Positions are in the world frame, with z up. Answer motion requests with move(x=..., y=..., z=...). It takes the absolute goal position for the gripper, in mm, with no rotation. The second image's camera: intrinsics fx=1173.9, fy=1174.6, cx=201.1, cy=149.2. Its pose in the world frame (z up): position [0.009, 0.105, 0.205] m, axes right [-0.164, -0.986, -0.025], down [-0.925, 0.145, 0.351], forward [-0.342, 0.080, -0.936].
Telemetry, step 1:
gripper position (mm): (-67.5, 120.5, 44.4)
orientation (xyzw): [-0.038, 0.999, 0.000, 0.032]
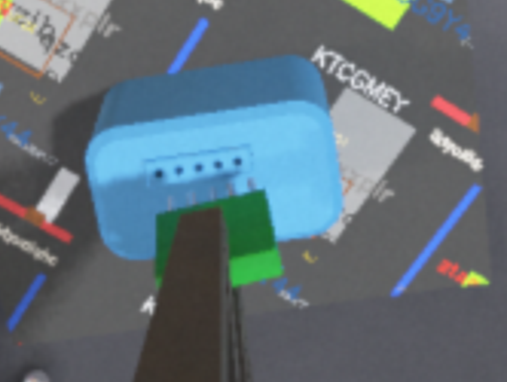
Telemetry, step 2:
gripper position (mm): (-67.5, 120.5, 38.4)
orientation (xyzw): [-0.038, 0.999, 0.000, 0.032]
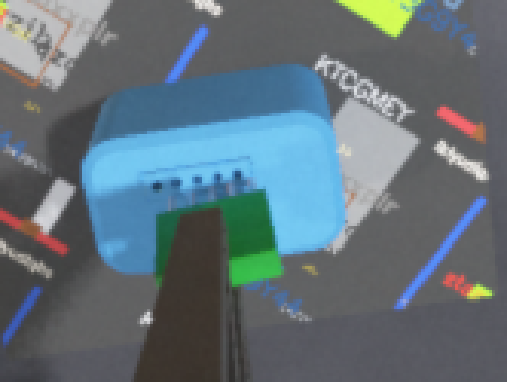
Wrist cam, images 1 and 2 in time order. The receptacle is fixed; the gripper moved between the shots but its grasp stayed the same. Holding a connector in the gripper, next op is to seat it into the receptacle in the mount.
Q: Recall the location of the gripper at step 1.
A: (-67.5, 120.5, 44.4)
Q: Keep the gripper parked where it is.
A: move(x=-67.5, y=120.5, z=38.4)
